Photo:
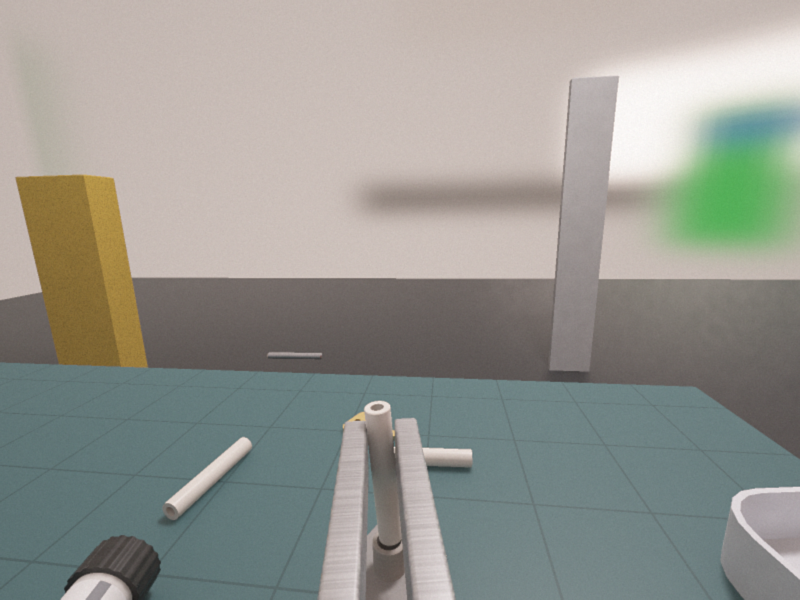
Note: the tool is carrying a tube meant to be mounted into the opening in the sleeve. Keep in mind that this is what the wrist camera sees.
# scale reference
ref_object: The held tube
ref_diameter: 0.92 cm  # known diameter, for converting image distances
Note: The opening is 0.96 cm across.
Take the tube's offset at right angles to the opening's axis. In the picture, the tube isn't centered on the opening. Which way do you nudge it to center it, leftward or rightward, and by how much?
Leftward, 0.6 mm

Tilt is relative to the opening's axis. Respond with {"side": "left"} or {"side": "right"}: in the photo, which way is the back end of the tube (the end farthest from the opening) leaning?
{"side": "left"}
